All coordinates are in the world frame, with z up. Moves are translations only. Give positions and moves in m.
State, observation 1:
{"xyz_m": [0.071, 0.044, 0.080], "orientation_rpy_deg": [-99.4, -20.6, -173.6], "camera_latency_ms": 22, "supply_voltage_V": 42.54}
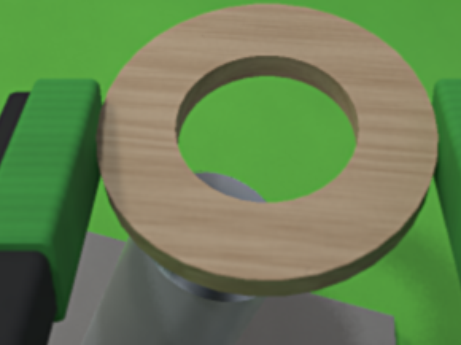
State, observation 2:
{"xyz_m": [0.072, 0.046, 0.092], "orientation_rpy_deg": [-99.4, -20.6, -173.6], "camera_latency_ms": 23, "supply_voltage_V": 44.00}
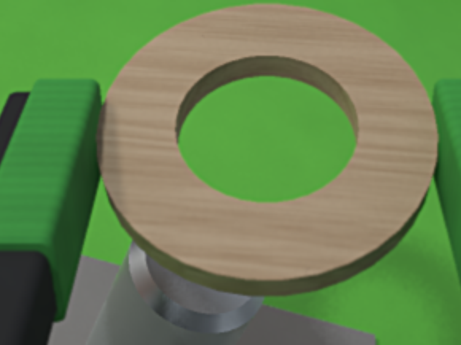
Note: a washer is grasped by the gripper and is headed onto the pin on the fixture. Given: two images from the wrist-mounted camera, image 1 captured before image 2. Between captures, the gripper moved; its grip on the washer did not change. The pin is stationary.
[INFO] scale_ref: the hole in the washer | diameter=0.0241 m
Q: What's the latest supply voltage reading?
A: 44.00 V

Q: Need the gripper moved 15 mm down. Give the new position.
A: [0.072, 0.046, 0.077]

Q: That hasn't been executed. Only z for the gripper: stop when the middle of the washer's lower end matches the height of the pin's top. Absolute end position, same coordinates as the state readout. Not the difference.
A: [0.072, 0.046, 0.064]

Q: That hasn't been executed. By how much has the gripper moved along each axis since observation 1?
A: [0.001, 0.002, 0.012]
